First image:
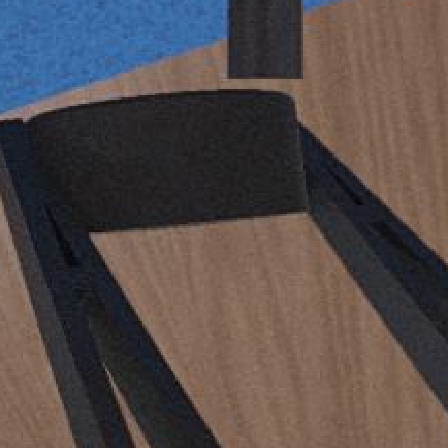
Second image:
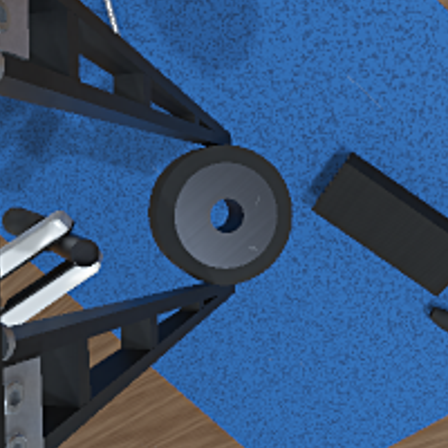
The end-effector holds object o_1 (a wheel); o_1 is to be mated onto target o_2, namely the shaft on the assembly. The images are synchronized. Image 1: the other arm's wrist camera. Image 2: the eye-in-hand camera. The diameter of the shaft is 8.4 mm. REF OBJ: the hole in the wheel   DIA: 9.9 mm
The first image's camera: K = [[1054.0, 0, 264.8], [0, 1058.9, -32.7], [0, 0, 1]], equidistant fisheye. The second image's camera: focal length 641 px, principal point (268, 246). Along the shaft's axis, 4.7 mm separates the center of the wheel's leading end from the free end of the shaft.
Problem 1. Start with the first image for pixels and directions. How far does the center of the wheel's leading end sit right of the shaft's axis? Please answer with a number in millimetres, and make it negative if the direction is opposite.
-13.5
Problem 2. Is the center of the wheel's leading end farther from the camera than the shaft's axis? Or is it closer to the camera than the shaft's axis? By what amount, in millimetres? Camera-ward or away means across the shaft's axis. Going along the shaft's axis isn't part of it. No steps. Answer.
37.7 mm farther
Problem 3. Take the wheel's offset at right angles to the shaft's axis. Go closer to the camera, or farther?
Closer.
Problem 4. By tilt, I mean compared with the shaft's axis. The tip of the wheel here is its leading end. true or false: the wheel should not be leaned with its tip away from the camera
true
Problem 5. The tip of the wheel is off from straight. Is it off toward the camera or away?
away
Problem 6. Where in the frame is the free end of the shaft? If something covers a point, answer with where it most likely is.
(265, 78)
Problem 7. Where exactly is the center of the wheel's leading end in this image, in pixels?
(158, 111)
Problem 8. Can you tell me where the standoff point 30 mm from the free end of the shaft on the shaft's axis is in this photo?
(265, 343)
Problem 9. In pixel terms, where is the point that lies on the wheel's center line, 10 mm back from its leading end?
(165, 179)
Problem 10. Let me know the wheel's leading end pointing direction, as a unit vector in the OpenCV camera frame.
[-0.12, -0.96, 0.24]
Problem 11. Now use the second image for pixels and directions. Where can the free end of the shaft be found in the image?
(85, 253)
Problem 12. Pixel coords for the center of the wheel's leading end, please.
(212, 212)
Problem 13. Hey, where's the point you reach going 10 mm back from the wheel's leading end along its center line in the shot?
(221, 214)
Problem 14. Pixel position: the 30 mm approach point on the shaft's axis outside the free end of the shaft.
(114, 267)
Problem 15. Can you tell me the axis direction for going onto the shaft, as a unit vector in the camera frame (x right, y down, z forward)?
[-0.49, -0.11, 0.87]
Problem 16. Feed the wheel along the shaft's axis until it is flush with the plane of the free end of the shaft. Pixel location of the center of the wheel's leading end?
(206, 211)
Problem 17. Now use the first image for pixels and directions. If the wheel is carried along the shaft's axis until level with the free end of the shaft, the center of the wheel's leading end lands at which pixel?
(158, 79)
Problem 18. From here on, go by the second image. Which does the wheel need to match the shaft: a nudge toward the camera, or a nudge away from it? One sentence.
It needs a nudge toward the camera.
